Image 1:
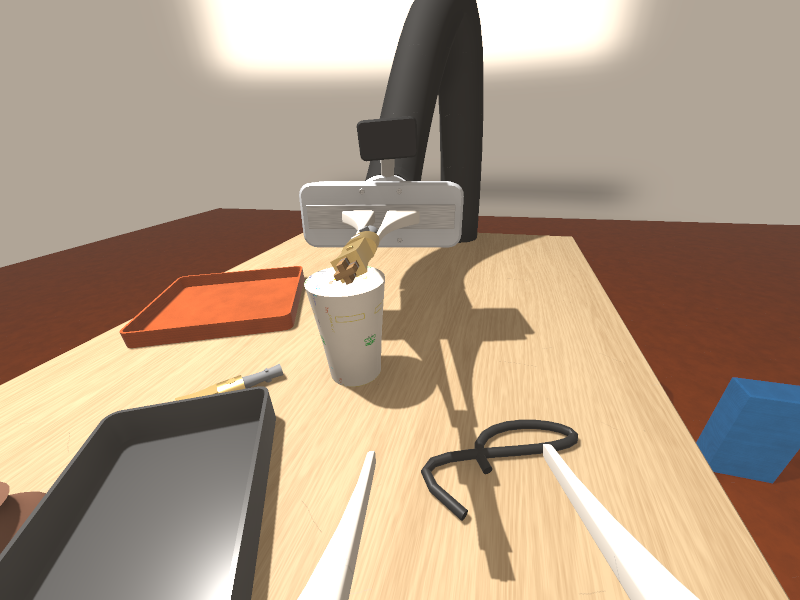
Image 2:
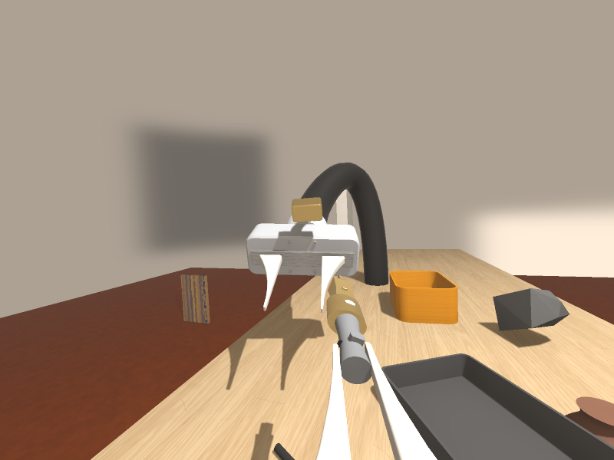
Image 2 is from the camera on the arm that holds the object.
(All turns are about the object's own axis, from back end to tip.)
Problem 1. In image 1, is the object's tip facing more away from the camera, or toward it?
toward

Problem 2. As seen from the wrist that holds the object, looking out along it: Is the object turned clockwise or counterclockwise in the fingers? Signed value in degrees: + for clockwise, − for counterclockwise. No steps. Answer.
25
